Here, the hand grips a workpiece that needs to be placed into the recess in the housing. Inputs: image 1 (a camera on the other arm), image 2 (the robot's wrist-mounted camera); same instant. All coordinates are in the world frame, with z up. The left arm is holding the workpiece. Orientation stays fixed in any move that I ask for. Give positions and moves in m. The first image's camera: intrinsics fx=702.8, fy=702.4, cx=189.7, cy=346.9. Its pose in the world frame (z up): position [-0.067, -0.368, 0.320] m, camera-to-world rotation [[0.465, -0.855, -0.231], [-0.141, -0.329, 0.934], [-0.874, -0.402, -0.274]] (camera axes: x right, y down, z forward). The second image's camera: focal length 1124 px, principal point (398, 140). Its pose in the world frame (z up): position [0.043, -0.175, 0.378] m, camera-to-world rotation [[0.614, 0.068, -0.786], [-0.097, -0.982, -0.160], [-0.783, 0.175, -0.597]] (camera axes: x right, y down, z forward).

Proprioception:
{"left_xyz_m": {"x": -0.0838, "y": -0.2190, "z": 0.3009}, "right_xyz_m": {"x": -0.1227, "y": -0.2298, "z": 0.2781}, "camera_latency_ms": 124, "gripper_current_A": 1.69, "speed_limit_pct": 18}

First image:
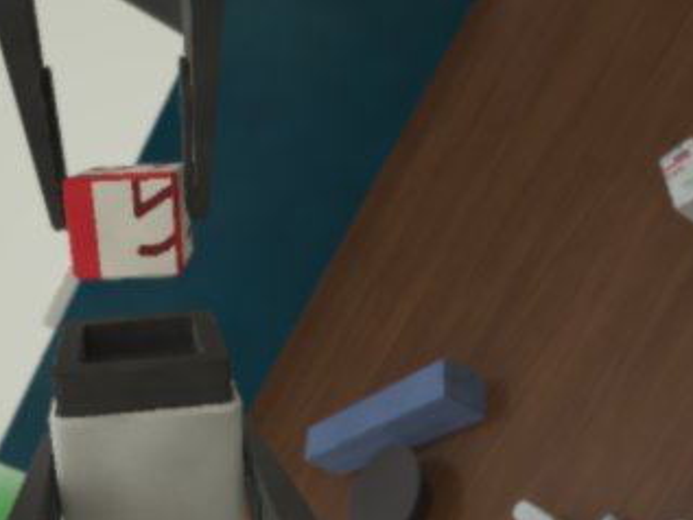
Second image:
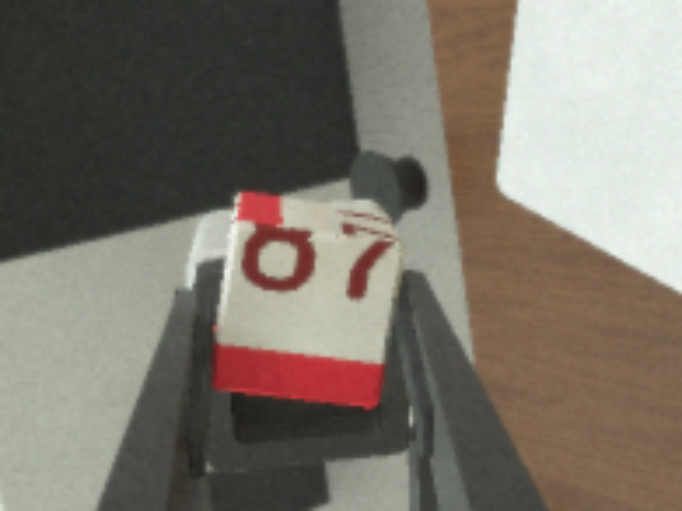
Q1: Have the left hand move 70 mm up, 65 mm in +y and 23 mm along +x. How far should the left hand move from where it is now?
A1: {"x": 0.0230, "y": 0.0650, "z": 0.0700}
